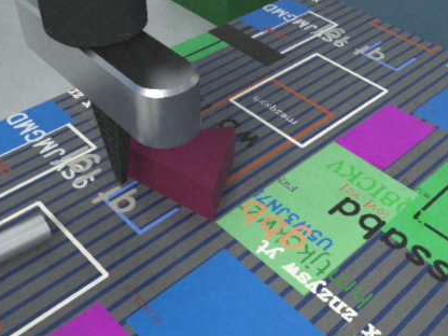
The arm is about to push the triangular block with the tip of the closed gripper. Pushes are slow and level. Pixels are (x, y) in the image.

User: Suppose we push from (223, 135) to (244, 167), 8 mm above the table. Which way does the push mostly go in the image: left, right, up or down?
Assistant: down

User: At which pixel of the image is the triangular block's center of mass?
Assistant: (186, 166)

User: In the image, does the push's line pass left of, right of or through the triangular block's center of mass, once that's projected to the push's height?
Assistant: Right of it

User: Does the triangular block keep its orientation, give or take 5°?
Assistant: No.
